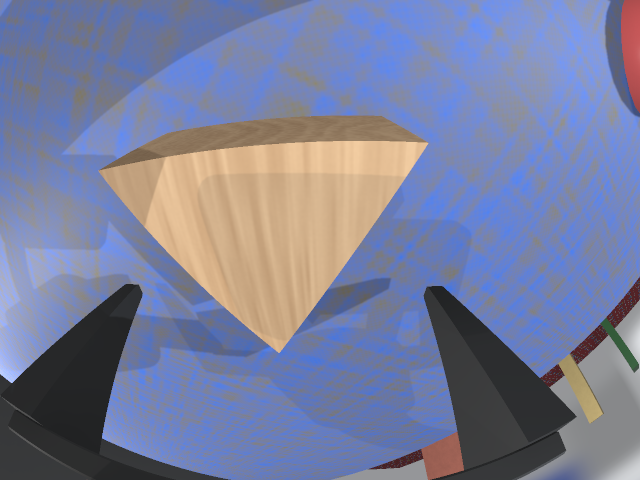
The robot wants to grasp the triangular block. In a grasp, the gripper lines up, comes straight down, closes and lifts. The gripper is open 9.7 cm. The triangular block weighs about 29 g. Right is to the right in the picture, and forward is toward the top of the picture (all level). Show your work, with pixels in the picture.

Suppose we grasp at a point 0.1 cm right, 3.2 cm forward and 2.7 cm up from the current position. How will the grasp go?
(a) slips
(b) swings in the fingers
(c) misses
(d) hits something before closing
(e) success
Open fingertips: (52, 258) and (507, 260)
Their height above the table: 3.8 cm
Way in: clear.
Between the pads: nothing. They close 0.7 cm short of it.
Answer: c
